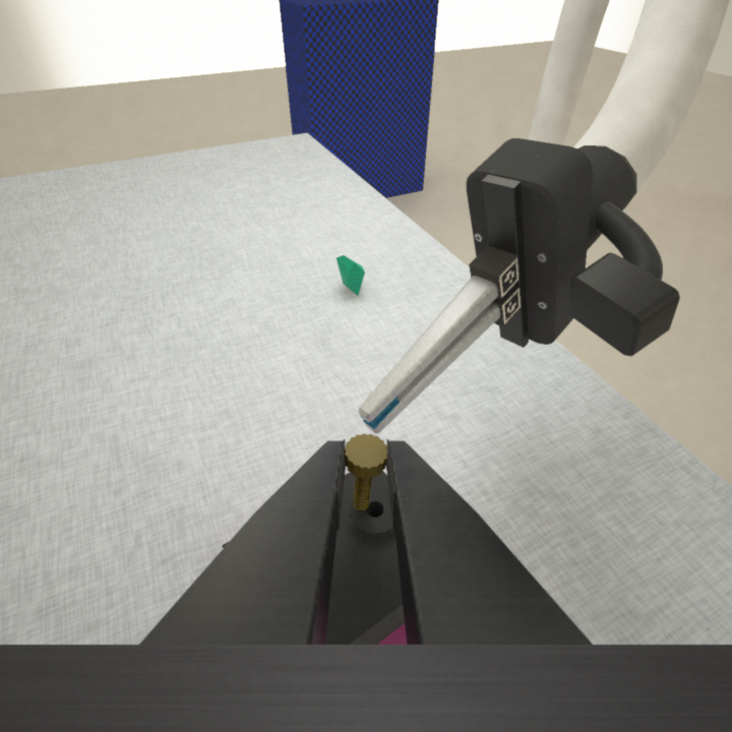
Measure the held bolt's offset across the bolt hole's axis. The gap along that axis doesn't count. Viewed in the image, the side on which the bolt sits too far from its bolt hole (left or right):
Left

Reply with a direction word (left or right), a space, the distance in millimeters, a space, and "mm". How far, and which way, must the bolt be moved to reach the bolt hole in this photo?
right 5.2 mm

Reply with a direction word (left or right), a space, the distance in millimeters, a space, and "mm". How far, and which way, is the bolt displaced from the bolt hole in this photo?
left 5.2 mm

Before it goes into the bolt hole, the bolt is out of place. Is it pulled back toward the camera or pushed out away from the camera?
Pushed out

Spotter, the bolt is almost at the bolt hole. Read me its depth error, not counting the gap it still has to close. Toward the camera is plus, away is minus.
-1.9 mm

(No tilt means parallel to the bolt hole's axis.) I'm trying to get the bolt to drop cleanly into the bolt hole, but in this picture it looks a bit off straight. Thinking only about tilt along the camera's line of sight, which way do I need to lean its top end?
Toward the camera

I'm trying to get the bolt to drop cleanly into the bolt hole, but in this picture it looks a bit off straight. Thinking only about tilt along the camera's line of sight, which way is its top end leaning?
Away from the camera

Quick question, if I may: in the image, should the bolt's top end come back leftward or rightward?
It should come back 4° leftward.

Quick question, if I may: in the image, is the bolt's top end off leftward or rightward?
It is off 4° rightward.
